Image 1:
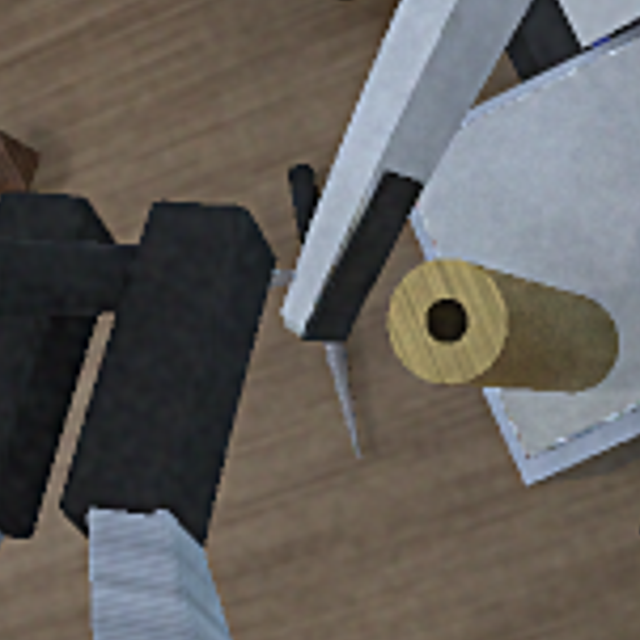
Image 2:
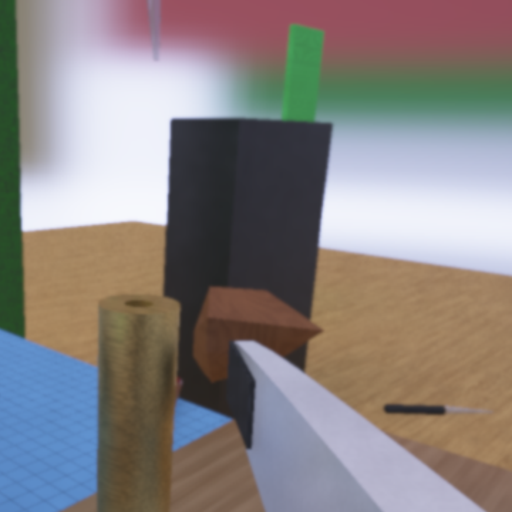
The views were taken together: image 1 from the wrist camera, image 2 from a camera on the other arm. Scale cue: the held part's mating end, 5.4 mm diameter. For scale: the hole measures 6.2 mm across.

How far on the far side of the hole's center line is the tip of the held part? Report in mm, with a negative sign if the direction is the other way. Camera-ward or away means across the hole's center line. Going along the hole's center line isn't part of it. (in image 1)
1.6

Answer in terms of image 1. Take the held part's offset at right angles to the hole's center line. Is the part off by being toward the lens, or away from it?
Away from the lens, 1.6 mm.

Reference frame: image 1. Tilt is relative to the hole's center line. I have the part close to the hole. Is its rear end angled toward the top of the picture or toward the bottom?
Bottom

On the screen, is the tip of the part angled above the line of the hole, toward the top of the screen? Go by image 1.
Yes

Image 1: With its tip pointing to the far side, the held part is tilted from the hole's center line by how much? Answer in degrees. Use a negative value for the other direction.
3
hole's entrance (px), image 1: (446, 321)
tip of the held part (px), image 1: (292, 277)
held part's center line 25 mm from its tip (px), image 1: (191, 278)
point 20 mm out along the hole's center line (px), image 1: (392, 310)
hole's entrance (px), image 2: (139, 303)
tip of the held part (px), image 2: (156, 60)
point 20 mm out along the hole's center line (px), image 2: (141, 206)
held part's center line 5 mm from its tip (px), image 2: (155, 30)
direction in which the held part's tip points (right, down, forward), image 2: [0.06, 0.97, 0.25]
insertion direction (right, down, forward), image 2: [-0.02, 0.95, 0.31]
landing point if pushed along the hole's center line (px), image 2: (148, 304)
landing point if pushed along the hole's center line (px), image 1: (437, 309)
